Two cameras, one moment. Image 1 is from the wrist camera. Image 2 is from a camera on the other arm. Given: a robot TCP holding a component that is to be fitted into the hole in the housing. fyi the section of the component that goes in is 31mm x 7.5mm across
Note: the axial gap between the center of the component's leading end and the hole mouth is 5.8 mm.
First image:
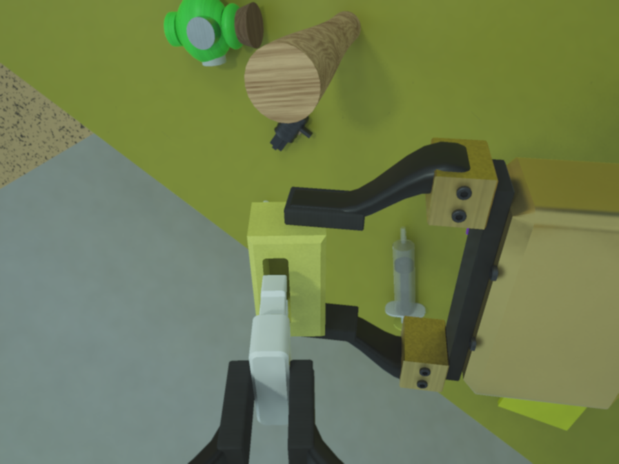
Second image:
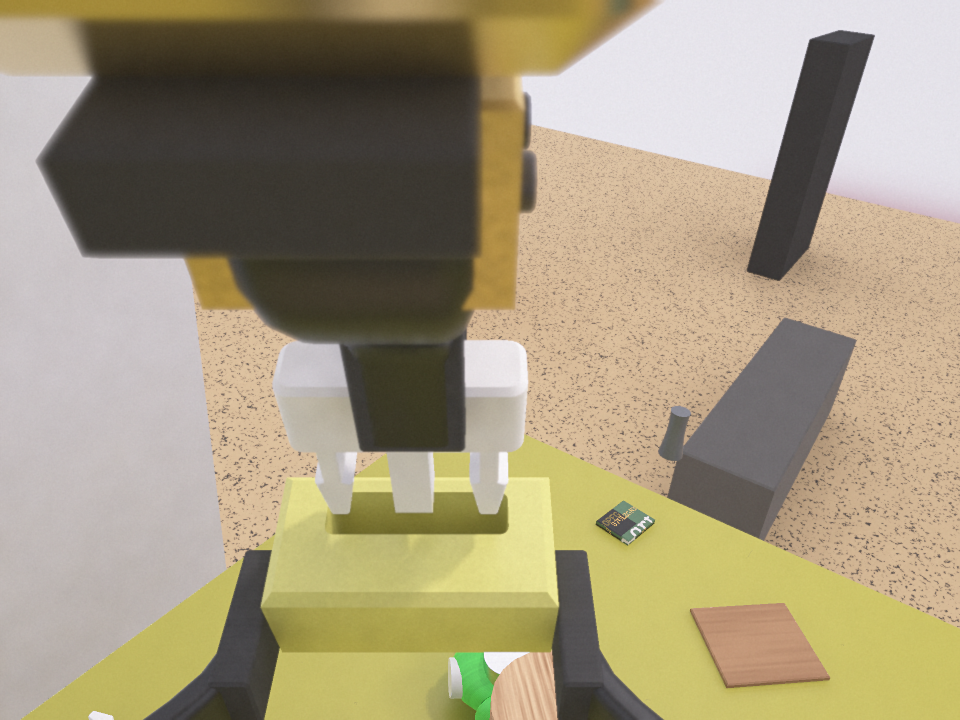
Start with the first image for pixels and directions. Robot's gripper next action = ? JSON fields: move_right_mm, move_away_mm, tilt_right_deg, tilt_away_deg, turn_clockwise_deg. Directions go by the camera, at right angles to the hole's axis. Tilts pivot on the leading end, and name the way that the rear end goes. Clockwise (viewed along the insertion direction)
{"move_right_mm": 0.0, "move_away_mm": 0.0, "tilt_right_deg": 0, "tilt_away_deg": 0, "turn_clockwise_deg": 0}
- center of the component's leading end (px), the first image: (276, 305)
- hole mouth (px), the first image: (277, 293)
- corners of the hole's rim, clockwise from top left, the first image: (261, 258), (288, 258), (291, 323), (268, 324)
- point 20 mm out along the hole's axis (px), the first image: (274, 338)
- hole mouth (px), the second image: (417, 512)
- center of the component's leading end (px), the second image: (415, 494)
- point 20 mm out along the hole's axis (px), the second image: (410, 446)
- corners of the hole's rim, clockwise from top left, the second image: (329, 492), (507, 492), (509, 534), (323, 534)
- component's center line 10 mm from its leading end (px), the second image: (411, 461)
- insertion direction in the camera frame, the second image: [0.00, 0.67, 0.74]
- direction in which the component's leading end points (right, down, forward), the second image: [0.00, 0.67, 0.74]
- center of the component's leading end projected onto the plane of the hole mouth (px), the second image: (417, 512)
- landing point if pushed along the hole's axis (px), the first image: (277, 293)
